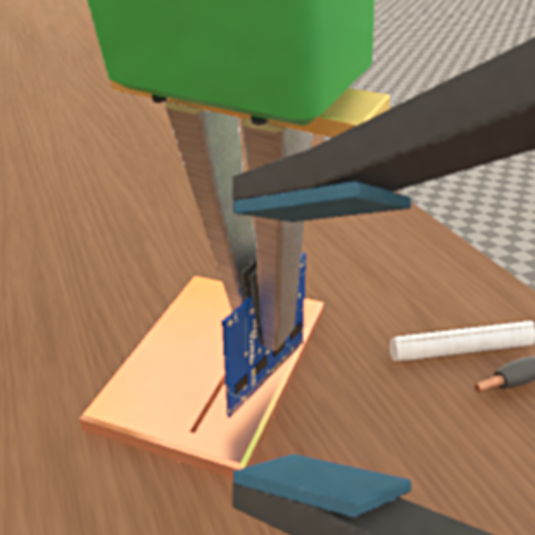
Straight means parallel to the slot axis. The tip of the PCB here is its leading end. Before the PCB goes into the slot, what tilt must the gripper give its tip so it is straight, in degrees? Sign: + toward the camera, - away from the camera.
-3°
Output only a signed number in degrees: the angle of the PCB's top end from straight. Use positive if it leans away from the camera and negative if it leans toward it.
3
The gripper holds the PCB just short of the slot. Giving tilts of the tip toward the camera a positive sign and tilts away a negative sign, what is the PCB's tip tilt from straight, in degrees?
+3°
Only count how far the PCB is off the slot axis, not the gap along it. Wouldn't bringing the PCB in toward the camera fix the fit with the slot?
No
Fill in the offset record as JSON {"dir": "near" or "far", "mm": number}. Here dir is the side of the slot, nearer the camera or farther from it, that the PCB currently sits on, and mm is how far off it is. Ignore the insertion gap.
{"dir": "near", "mm": 2.6}
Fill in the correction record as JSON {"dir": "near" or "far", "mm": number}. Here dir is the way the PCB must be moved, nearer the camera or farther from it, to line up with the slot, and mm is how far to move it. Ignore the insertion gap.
{"dir": "far", "mm": 2.6}
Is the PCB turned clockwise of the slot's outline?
Yes.
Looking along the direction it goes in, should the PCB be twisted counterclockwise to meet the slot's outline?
Yes.
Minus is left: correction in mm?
-20.4 mm
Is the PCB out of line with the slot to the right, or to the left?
right
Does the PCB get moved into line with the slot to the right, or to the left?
left
